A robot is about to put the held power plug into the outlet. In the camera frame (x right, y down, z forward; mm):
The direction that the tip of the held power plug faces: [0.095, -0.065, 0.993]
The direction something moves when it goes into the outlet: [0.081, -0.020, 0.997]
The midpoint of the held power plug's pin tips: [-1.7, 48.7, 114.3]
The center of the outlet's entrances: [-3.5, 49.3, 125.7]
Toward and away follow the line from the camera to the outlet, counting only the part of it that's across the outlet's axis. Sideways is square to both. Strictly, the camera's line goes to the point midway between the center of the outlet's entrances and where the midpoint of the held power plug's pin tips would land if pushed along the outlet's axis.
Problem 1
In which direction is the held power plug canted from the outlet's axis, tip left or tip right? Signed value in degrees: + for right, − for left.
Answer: 0.2

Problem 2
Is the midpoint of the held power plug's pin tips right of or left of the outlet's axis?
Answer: Right

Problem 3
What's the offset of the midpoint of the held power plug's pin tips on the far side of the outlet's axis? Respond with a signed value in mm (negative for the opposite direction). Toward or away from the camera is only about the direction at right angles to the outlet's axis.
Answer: -1

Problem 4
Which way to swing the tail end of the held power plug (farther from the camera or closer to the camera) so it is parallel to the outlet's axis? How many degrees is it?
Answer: Closer, 2.7 degrees
